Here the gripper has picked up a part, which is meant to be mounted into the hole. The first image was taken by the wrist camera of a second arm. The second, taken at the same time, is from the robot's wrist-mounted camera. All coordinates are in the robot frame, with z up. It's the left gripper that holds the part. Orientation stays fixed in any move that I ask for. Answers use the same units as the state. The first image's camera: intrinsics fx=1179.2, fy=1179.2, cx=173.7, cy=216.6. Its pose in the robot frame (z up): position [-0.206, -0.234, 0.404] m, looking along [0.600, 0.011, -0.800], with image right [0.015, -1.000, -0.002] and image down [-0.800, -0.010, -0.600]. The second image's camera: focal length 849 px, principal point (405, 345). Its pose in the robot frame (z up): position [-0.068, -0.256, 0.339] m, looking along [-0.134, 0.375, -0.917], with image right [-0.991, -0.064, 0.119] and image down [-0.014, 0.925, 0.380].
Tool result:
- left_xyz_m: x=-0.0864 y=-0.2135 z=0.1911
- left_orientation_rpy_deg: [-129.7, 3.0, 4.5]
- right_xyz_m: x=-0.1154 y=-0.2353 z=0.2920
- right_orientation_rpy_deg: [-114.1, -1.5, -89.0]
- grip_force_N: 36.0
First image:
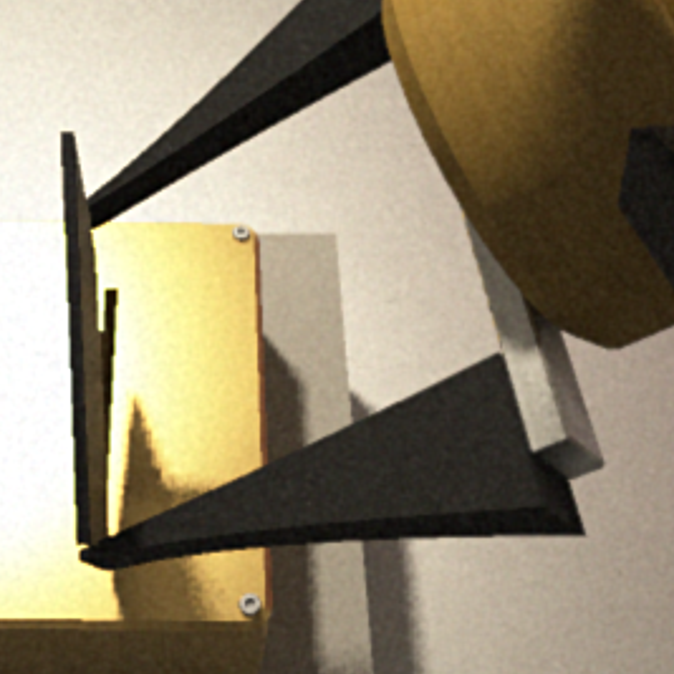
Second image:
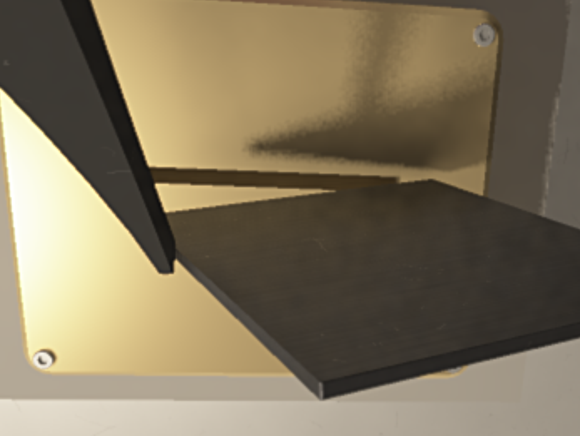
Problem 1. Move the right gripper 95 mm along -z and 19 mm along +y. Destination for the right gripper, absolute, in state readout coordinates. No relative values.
x=-0.1154 y=-0.2163 z=0.1970
